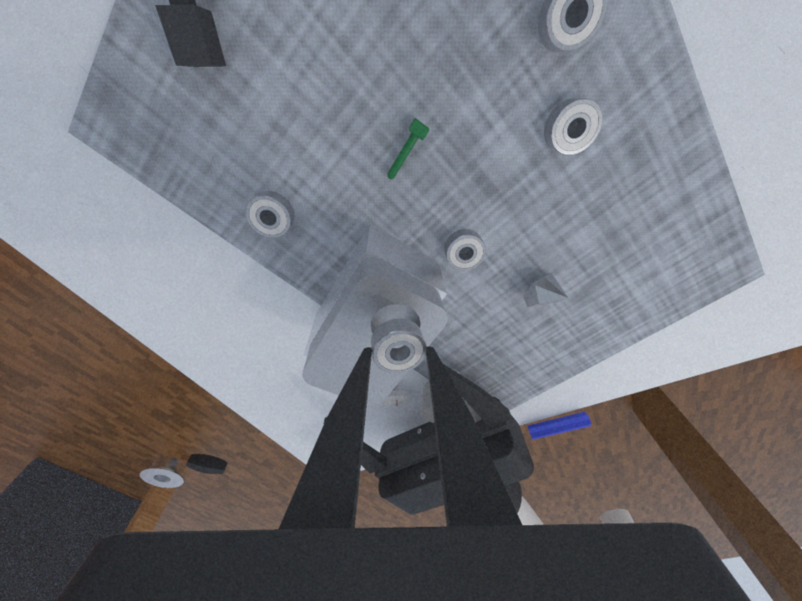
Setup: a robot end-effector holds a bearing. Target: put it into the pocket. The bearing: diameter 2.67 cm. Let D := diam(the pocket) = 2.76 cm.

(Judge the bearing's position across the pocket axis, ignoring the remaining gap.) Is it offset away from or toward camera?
Toward

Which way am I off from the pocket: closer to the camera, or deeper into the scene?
Closer to the camera.

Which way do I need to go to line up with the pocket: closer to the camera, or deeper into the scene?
Deeper into the scene.

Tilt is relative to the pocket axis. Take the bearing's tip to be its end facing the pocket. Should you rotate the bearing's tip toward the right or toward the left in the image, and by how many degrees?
Toward the right, 5°

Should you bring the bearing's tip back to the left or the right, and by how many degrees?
The right, 5°

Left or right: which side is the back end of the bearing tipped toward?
Right
